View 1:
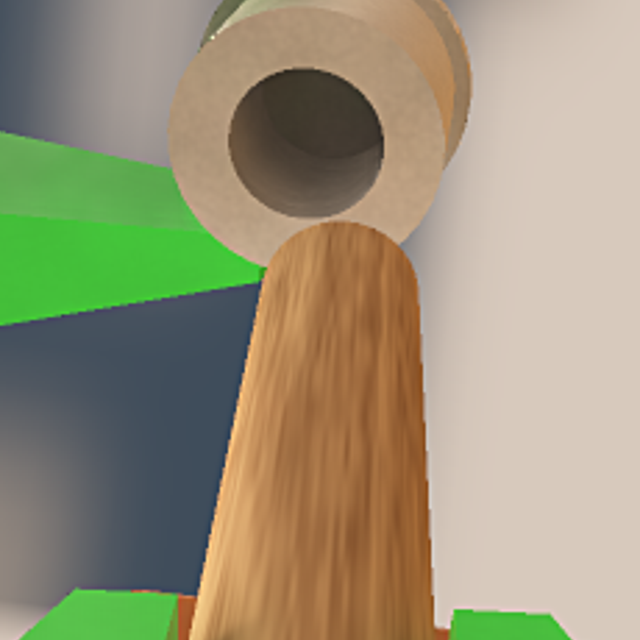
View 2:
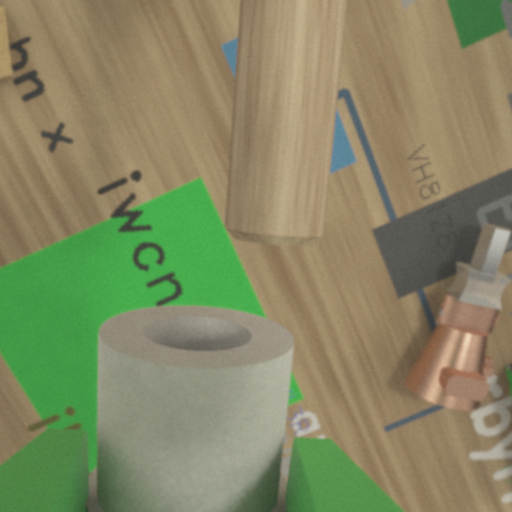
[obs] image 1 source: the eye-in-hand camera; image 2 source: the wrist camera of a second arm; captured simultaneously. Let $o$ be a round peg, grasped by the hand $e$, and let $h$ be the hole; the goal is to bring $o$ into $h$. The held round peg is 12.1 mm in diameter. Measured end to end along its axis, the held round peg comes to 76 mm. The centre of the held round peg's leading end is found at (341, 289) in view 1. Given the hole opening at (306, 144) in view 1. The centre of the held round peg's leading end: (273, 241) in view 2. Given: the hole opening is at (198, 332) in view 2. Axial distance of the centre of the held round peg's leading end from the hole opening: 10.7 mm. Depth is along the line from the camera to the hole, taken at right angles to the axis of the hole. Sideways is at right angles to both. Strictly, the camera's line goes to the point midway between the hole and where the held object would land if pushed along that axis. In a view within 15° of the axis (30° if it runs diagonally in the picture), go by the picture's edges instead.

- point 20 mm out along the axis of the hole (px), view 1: (272, 215)
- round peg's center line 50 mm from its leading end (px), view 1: (315, 629)
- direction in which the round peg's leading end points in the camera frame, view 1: [-0.09, -0.35, 0.93]
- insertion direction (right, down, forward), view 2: [-0.09, 0.96, 0.27]
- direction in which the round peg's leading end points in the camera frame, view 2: [-0.08, 0.98, 0.20]
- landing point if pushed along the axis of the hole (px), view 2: (265, 324)
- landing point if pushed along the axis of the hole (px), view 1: (354, 247)
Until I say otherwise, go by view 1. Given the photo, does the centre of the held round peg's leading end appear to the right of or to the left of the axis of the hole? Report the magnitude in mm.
right, 6.7 mm
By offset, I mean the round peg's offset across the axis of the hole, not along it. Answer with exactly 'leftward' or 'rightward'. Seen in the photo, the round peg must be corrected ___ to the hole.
leftward
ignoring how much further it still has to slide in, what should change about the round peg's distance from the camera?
make it closer
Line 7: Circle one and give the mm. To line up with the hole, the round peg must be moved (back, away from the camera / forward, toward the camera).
Forward, toward the camera, 6.9 mm
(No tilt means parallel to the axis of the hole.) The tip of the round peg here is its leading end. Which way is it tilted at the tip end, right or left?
left
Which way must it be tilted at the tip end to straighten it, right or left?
right
